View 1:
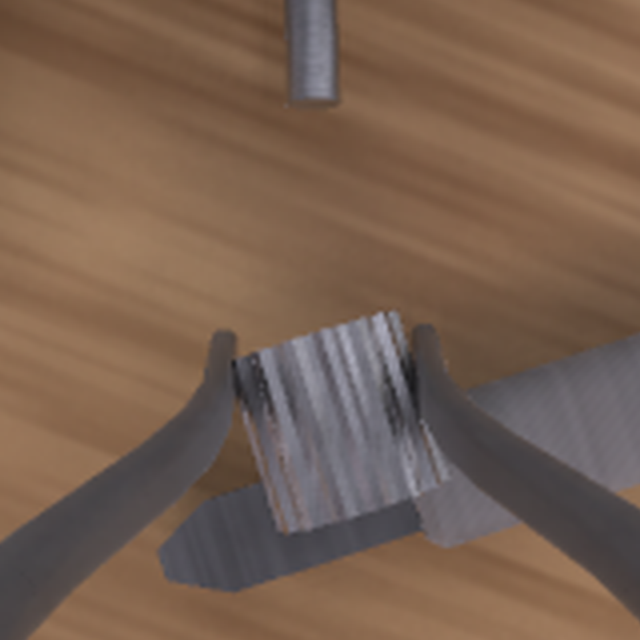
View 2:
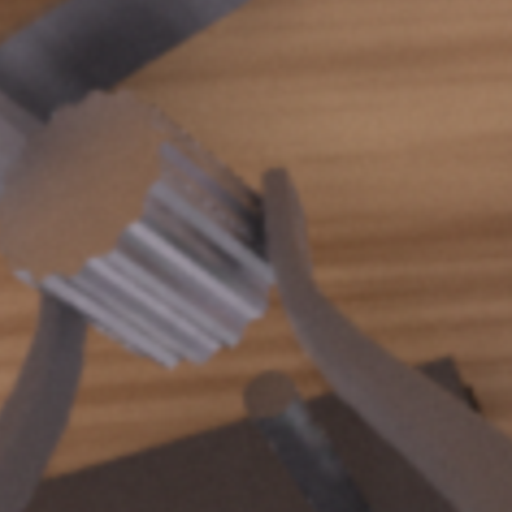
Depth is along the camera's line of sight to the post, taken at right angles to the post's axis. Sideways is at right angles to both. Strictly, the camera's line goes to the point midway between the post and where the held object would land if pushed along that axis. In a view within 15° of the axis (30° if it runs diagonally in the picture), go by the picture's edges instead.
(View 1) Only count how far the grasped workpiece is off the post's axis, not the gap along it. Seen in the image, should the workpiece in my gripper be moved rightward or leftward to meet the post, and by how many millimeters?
Rightward, 1 mm

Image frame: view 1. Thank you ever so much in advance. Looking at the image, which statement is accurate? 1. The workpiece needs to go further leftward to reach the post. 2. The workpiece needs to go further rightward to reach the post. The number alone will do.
2

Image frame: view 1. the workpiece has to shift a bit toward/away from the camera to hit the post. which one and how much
away, 1 mm

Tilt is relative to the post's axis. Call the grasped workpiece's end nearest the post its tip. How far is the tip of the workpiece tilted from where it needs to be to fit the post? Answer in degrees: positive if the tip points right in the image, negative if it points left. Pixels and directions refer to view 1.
-15.6°
